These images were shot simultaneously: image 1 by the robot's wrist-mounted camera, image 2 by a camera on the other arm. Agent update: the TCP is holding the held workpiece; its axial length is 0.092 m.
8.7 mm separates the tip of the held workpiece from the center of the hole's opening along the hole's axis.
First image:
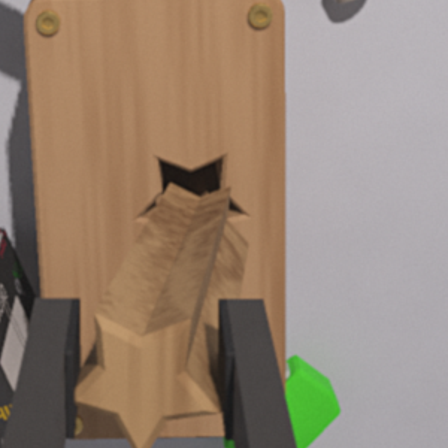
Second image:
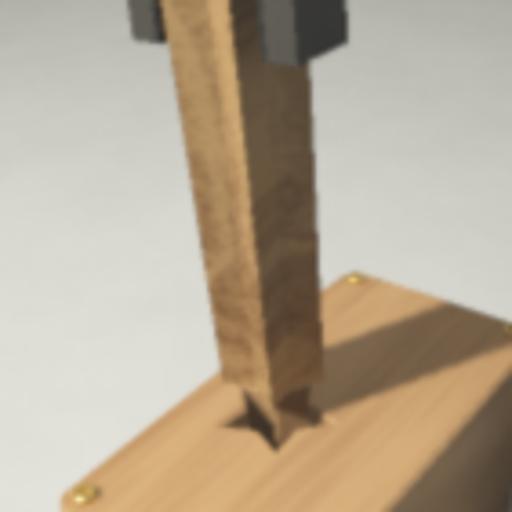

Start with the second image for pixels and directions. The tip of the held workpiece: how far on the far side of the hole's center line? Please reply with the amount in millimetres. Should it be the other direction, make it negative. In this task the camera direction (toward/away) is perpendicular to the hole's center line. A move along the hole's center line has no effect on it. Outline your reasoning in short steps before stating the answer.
The second image: tip at (274, 372), hole at (277, 411)
The first image: tip at (200, 224), hole at (191, 201)
Let g be the gap along the axis, d the offset away from the second image's camera, and s the offset to the right in the second image
s ≈ -0.2 mm
In the second image it looks 8.2 mm out along the axis: 0.79 g + 0.61 d = 8.2
In the first image it looks 1.4 mm across the axis (right is positive): 0.57 d - 0.82 s = 1.4
Solving: g = 8.7 mm, d = 2.2 mm
Answer: 2.2
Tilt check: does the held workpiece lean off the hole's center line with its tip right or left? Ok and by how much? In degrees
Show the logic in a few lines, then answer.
Tip at (274, 372)
50 mm back along its center line: (255, 181)
If it were straight, that would be at (261, 147)
The difference has a component of 7.7 px left
At about 5.67 px/mm, that's 7.7 / 5.67 = 1.4 mm
Its back end leans asin(1.4 / 50) = 2° that way, so its tip points right
Answer: Right, 2°
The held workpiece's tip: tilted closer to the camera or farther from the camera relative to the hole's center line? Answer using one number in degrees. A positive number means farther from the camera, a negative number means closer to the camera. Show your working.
If it were straight, the held workpiece would be seen about 55° from end-on
It's seen about 41° from end-on
Its back end leans 55 - 41 = 14° closer to the camera, so its tip points farther from the camera
Answer: 14
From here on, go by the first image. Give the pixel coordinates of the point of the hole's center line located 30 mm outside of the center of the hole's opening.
(197, 263)
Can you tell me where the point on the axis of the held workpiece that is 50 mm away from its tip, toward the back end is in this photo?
(175, 291)
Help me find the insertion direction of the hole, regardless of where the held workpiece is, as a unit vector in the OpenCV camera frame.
[0.02, -0.25, 0.97]
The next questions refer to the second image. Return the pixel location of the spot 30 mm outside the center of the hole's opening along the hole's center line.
(270, 289)
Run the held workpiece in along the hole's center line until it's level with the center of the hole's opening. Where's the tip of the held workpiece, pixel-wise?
(275, 405)
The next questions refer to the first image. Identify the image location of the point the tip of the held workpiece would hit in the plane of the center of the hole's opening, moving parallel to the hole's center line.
(198, 208)
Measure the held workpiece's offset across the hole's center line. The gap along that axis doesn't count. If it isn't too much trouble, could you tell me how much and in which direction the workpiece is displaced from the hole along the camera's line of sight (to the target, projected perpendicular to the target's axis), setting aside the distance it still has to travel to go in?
1.7 mm away from the camera
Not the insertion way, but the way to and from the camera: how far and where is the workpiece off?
1.7 mm too far from the camera
